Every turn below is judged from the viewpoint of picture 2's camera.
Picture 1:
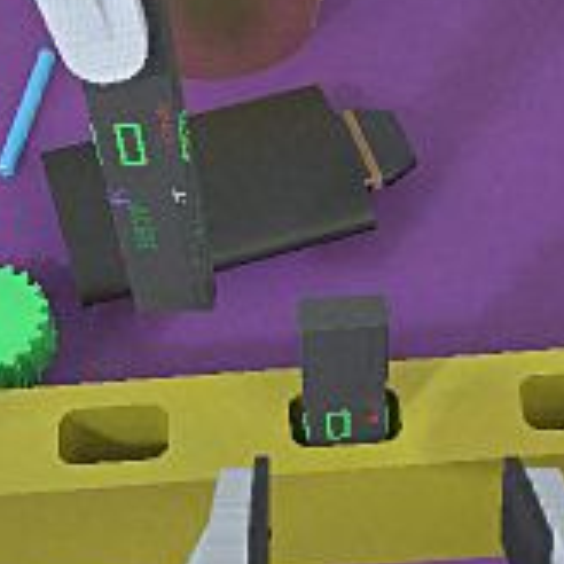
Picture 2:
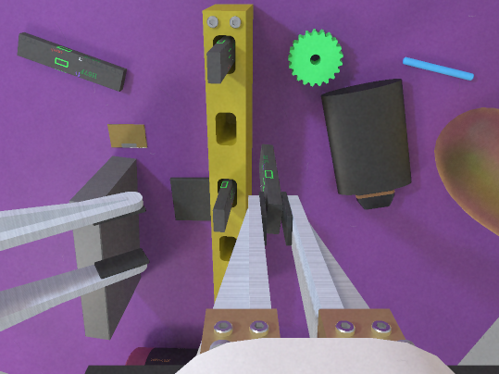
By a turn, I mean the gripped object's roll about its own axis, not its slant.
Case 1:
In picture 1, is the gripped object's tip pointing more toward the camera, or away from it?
Away
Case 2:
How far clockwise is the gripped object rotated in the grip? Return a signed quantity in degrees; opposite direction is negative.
6
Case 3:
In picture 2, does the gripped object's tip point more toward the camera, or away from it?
Away
